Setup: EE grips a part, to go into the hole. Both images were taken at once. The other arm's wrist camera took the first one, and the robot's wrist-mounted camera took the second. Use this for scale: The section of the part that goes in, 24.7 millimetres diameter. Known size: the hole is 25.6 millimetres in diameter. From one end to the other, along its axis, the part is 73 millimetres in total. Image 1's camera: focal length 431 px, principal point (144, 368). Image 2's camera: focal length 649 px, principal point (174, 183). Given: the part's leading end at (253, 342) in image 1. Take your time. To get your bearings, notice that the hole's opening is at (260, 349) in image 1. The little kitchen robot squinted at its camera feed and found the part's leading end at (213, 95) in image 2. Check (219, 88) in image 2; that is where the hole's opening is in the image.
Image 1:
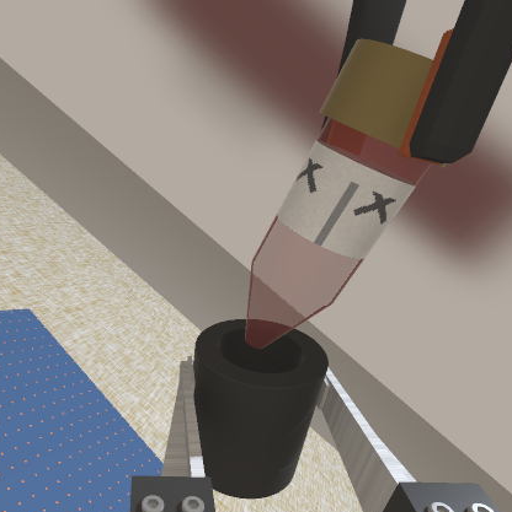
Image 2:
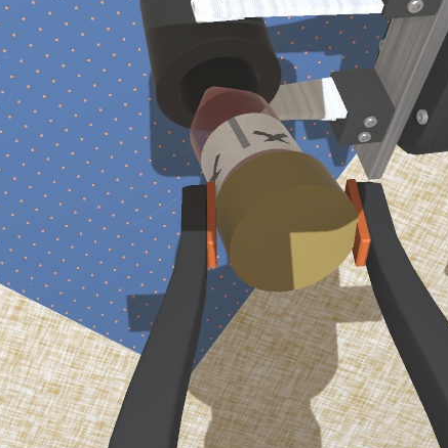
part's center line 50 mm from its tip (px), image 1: (354, 179)
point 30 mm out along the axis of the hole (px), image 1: (279, 252)
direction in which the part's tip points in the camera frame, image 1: [-0.33, 0.74, 0.58]
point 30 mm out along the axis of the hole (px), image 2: (238, 162)
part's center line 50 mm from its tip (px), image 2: (262, 183)
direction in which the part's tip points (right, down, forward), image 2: [-0.20, -0.55, 0.81]
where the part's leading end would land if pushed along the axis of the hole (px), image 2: (212, 93)
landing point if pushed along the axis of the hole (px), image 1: (253, 345)
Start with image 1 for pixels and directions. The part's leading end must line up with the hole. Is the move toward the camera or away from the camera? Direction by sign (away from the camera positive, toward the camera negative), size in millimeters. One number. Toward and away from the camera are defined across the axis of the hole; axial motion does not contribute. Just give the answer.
-1
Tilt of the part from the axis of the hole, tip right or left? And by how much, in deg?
left, 18.4°
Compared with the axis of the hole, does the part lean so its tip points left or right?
left
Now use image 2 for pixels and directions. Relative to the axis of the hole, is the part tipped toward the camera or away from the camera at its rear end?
toward
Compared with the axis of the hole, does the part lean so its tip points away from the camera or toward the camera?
away
